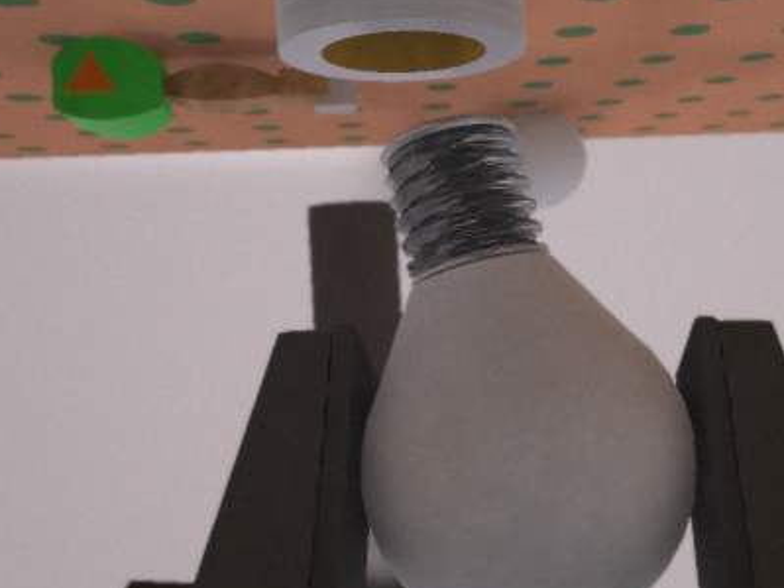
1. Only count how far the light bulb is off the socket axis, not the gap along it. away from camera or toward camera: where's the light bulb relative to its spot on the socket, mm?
away from camera, 5 mm
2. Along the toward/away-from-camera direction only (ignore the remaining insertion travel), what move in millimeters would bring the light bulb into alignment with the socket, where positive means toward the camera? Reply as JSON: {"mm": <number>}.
{"mm": 5}
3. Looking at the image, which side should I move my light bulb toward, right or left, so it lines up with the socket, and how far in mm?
Left, 4 mm
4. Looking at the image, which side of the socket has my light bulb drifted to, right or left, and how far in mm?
Right, 4 mm
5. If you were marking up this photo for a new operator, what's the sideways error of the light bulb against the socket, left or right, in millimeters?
Right, 4 mm
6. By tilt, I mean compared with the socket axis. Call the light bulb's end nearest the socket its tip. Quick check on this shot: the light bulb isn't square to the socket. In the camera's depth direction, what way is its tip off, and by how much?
Away from the camera, 11°
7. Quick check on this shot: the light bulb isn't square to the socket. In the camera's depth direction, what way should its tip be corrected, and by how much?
Toward the camera, 11°
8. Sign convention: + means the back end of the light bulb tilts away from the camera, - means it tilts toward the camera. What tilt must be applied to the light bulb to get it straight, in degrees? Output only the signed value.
+11
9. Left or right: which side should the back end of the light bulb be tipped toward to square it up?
Left
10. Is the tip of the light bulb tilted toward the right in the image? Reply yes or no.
no
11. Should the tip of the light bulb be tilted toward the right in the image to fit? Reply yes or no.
yes
